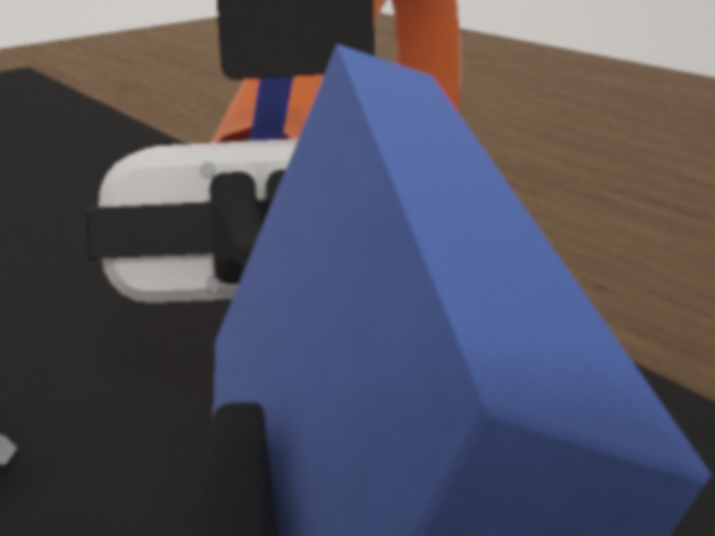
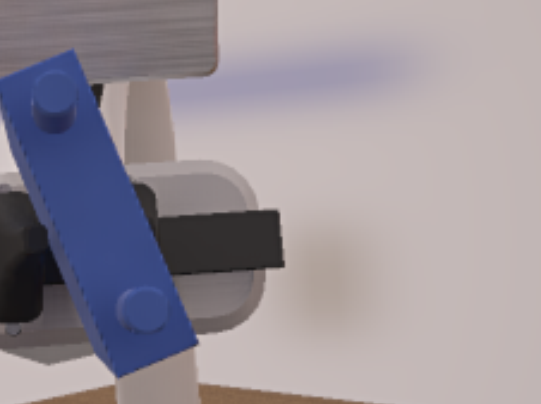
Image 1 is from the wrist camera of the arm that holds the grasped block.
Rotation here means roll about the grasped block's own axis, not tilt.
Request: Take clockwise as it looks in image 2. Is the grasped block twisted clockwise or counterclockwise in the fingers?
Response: counterclockwise
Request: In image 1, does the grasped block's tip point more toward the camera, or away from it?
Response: away
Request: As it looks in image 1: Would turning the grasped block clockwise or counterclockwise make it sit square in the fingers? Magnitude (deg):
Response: counterclockwise, 18°
